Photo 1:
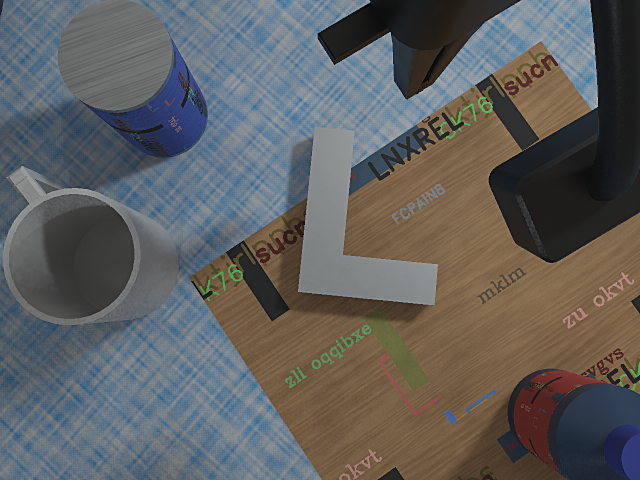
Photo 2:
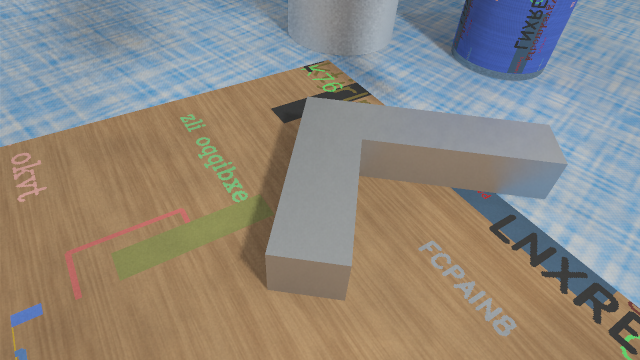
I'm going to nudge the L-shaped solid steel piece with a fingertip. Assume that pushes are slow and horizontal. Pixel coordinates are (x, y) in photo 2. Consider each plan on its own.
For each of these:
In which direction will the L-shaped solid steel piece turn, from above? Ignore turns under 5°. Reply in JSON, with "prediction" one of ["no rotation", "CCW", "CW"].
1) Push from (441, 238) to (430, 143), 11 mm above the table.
{"prediction": "CCW"}
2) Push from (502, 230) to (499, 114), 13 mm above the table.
{"prediction": "CCW"}
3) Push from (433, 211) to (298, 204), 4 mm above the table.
{"prediction": "CW"}
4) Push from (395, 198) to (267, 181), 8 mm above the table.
{"prediction": "CW"}
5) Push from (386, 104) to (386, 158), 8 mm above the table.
{"prediction": "no rotation"}
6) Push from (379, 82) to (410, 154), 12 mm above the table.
{"prediction": "CW"}
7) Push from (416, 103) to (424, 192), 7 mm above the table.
{"prediction": "CW"}
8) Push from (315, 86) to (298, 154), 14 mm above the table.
{"prediction": "CCW"}
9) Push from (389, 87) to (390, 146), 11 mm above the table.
{"prediction": "no rotation"}
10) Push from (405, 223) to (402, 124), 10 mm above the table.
{"prediction": "CCW"}
